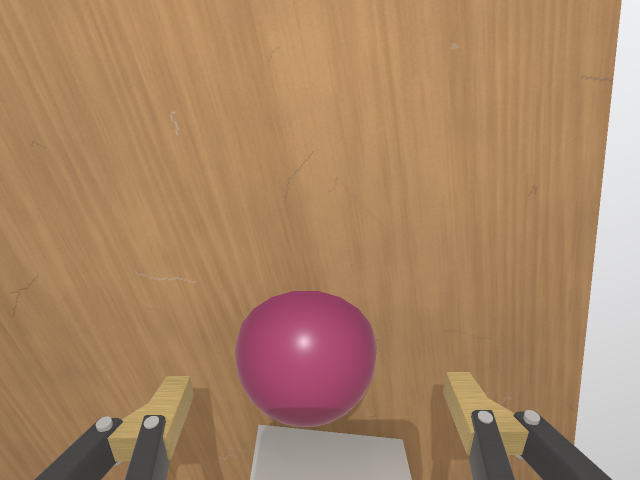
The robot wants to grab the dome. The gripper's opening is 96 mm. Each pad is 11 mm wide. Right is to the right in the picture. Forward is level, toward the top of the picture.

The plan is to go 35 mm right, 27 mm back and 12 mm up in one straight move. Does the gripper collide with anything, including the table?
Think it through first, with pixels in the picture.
Path of the gripper's tip: (318, 384) to (410, 460)
Height above the table: 19 mm to 31 mm
Nothing is in the way.
Answer: No
